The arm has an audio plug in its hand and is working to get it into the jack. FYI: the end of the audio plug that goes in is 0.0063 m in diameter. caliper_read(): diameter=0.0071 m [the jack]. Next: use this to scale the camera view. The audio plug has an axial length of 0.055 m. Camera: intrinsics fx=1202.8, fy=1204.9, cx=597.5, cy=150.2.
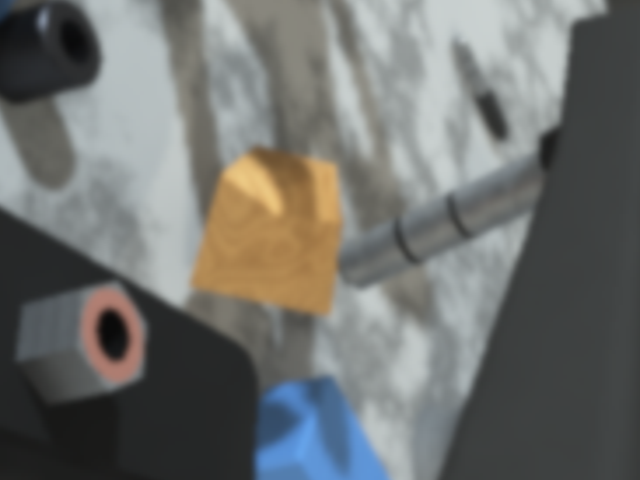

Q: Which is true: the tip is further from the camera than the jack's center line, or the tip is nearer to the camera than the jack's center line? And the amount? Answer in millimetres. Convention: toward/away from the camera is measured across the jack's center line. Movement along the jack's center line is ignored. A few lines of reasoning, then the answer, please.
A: Tip at [347, 269], jack at [113, 334]
Gap along the axis ≈ 32.0 mm
Pushed straight in, it lands at [118, 323]
Its miss has a component of 7.8 px further from the camera
Scale that way ≈ 4.83 px/mm
Offset = 7.8 / 4.83 = 1.6 mm
Answer: further, 1.6 mm
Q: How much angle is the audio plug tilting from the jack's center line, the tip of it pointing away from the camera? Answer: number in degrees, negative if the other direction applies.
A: 5
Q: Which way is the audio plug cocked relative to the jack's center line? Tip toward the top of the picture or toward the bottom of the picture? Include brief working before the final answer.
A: Tip at [347, 269]
20 mm back along its center line: [486, 204]
If it were straight, that would be at [500, 233]
The difference has a component of 31.6 px toward the top of the picture
At about 8.47 px/mm, that's 31.6 / 8.47 = 3.7 mm
Its back end leans asin(3.7 / 20) = 11° that way, so its tip points toward the bottom of the picture
Answer: down
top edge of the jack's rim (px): [107, 307]
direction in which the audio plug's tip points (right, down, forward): [-0.87, 0.41, 0.27]
